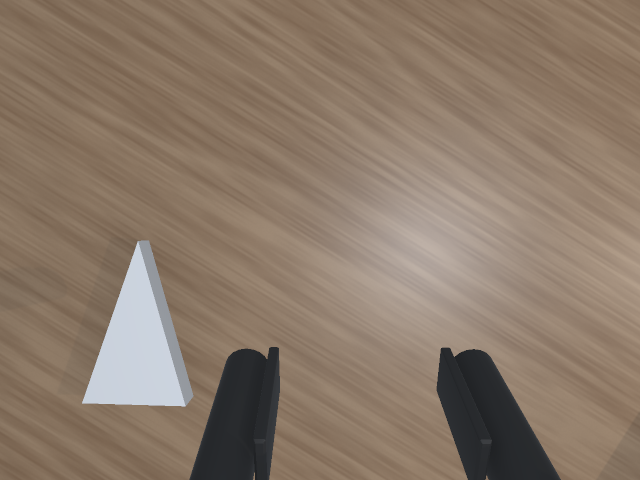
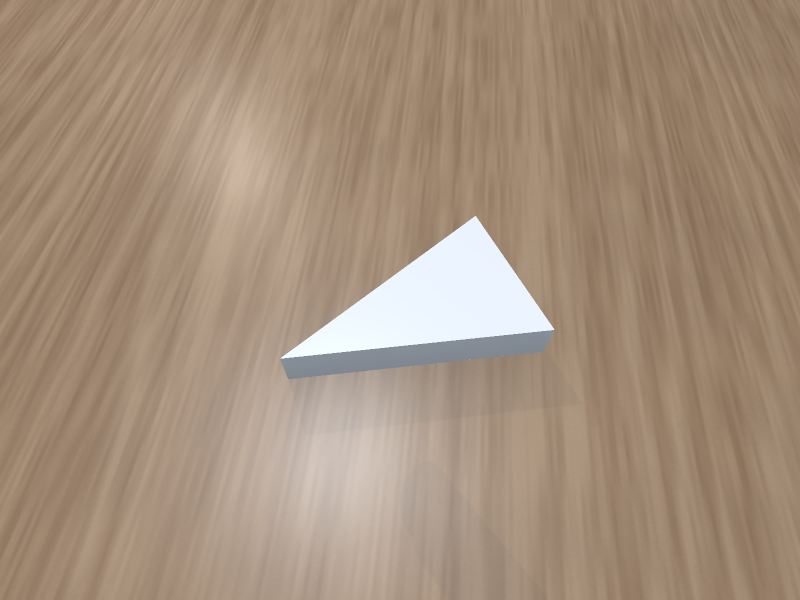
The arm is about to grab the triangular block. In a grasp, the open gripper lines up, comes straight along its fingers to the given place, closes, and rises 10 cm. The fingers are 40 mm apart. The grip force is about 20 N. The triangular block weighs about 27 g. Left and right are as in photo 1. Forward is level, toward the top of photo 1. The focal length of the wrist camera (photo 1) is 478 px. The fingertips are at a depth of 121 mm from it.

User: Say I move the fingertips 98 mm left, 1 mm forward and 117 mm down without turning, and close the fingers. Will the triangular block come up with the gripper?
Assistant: Yes

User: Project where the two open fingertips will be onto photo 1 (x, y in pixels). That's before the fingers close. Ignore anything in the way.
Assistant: (101, 299) and (181, 299)

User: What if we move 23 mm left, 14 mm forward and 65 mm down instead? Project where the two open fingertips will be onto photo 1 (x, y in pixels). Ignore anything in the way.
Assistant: (234, 284) and (337, 284)

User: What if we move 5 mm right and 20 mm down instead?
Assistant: (301, 349) and (437, 349)

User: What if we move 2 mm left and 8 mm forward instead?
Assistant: (272, 336) and (430, 337)

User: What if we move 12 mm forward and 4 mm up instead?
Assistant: (278, 321) and (442, 322)

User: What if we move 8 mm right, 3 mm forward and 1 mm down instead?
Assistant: (310, 357) and (468, 357)

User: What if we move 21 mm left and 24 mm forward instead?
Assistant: (195, 274) and (354, 274)
